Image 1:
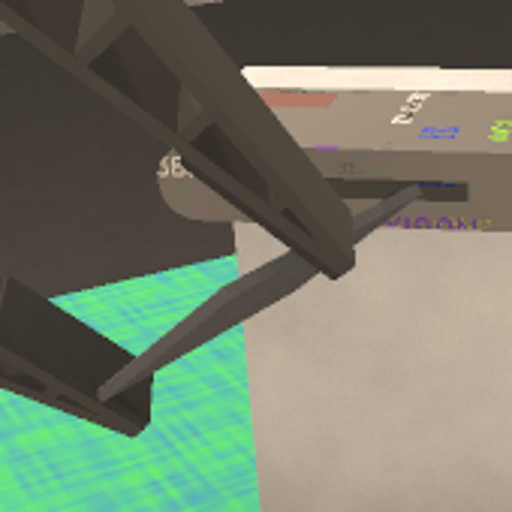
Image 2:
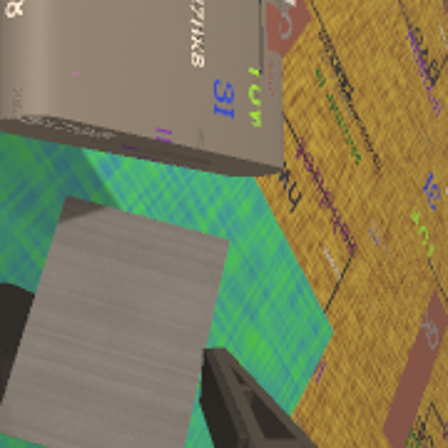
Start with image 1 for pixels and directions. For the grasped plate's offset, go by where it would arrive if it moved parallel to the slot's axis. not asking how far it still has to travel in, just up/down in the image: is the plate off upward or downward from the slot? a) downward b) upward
a
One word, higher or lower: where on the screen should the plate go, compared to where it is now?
higher
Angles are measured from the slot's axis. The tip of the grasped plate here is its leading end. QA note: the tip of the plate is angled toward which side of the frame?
Right
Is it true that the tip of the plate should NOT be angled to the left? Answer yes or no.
no
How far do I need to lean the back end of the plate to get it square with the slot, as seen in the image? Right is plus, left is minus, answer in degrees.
21°
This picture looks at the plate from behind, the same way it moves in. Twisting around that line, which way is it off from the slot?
Counterclockwise.
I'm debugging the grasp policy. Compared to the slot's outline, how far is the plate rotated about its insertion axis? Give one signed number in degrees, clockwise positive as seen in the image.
-39°
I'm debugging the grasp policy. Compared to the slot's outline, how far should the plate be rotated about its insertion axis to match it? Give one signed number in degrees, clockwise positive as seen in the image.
39°
